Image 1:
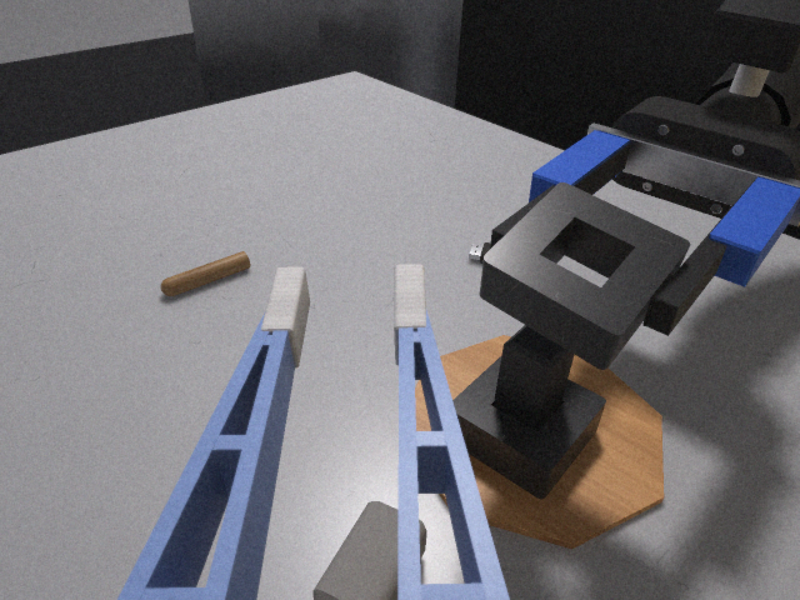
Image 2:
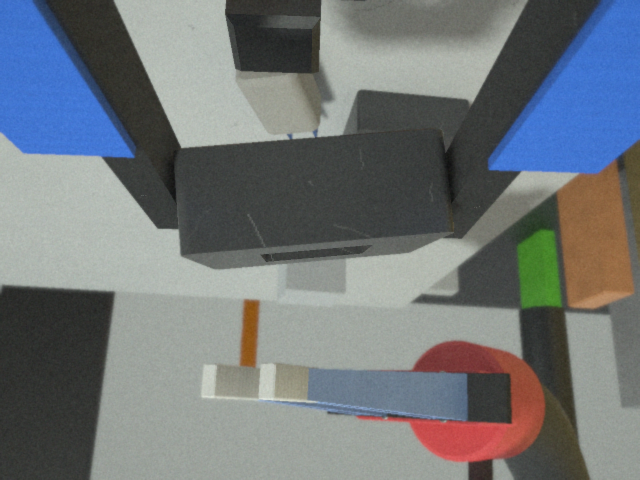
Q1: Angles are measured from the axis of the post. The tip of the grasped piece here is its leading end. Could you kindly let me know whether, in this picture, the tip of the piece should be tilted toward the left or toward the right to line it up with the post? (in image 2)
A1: The tip should be tilted toward the right.
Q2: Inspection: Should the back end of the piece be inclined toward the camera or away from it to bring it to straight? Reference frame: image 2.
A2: The back end should be inclined 13° toward the camera.
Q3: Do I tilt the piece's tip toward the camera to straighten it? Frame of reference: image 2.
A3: No.
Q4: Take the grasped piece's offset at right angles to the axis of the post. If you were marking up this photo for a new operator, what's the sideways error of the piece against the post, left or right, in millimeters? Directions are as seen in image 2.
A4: Right, 9.3 mm
